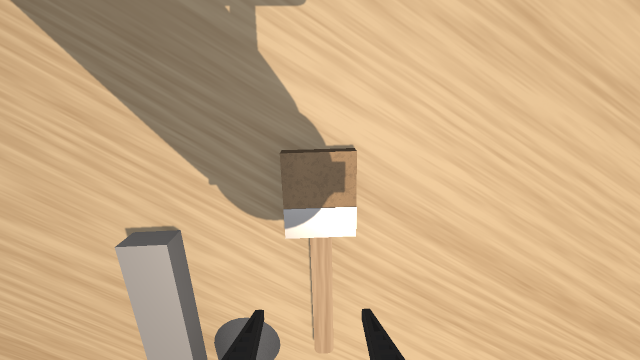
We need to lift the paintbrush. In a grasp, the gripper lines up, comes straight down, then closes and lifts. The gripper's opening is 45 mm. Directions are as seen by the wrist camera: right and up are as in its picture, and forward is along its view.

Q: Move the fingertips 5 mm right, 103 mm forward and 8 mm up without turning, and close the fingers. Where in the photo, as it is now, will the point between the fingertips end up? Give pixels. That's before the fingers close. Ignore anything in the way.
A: [322, 246]

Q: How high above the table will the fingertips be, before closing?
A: 14 mm

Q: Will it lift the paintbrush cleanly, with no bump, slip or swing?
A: No
